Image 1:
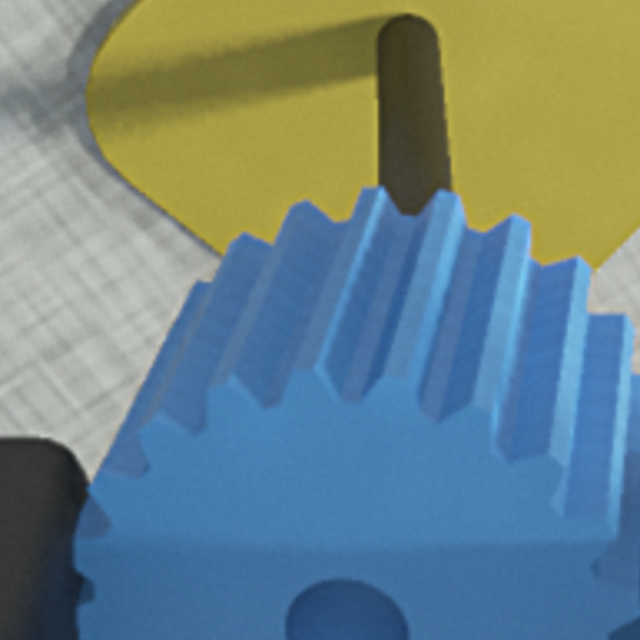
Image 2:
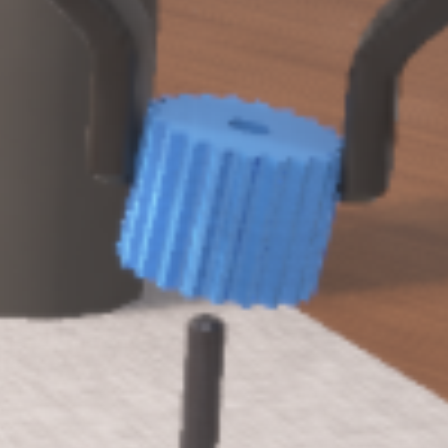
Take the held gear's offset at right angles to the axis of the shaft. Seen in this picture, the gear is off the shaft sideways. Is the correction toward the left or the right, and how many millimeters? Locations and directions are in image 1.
Toward the right, 1.3 mm
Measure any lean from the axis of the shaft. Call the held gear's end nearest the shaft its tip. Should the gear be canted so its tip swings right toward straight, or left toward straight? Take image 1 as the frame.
Left
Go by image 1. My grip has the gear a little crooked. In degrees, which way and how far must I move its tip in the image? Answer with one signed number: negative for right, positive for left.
9°
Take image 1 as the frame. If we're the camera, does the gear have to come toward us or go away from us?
away from us
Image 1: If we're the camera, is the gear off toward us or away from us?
toward us
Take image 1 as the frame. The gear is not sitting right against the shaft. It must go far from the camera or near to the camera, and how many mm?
Far from the camera, by 5.9 mm.
